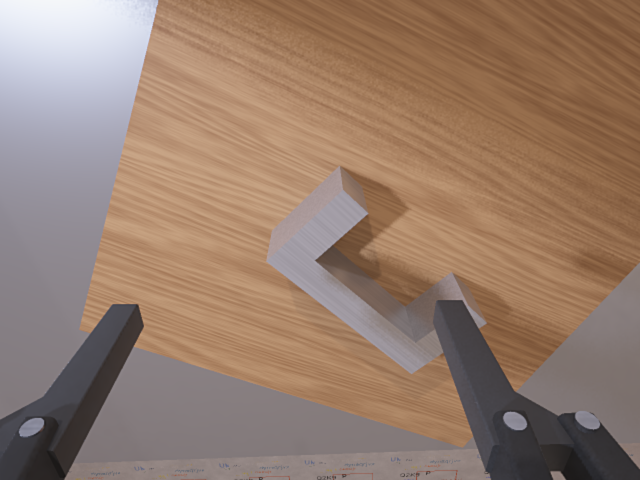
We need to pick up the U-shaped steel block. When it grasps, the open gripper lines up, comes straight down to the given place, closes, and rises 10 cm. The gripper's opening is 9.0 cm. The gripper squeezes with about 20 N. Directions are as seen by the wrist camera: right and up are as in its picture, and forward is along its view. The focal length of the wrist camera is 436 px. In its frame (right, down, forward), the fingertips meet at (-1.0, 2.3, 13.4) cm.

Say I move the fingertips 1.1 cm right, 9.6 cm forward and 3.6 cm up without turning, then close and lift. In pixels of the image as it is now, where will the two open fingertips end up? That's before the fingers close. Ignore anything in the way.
(237, 216) and (408, 214)

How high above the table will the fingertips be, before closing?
1.5 cm

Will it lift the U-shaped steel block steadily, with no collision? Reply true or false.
false

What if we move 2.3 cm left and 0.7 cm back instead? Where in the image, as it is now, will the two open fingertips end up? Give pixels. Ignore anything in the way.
(53, 319) and (361, 315)

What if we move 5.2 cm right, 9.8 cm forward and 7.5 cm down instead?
(314, 425) and (483, 423)
